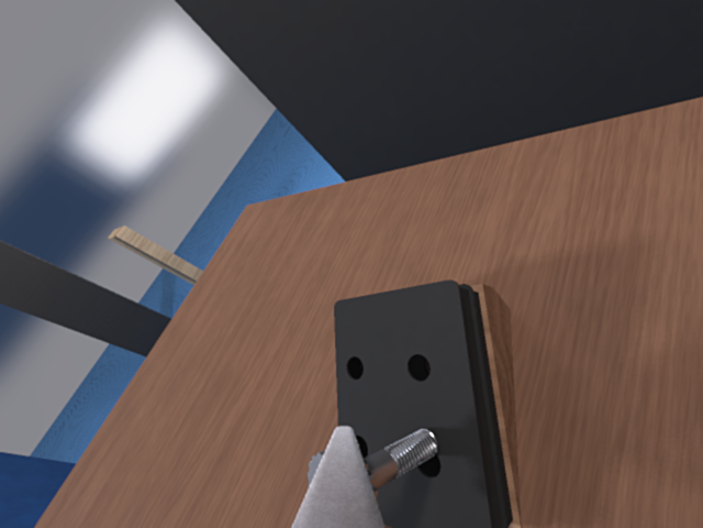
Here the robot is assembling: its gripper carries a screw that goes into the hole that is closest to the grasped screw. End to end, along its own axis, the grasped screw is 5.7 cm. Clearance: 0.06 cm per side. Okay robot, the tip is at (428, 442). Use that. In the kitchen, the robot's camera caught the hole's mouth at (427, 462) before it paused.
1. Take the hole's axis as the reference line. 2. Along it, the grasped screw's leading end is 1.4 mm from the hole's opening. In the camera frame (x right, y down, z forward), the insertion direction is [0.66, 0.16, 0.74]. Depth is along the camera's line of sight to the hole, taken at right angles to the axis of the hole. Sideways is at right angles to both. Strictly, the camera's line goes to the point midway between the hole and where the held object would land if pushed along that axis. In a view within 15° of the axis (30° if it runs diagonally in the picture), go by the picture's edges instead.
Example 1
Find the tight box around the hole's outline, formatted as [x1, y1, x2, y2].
[415, 446, 440, 478]
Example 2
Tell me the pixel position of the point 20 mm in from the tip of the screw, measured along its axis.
(399, 457)
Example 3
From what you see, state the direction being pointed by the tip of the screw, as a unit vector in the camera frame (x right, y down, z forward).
[0.78, 0.00, 0.63]
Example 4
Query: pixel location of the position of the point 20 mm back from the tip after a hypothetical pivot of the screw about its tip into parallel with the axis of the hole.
(405, 453)
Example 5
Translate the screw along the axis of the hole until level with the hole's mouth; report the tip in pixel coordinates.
(429, 441)
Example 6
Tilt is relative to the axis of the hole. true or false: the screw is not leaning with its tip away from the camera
true
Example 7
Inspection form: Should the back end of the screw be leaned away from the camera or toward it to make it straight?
The back end should be leaned 13° toward the camera.
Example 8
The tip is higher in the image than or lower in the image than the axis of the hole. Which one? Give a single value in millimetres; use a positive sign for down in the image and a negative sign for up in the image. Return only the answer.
-7
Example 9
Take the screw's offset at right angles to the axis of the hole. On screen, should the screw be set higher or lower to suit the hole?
lower
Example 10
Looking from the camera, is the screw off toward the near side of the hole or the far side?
Near side
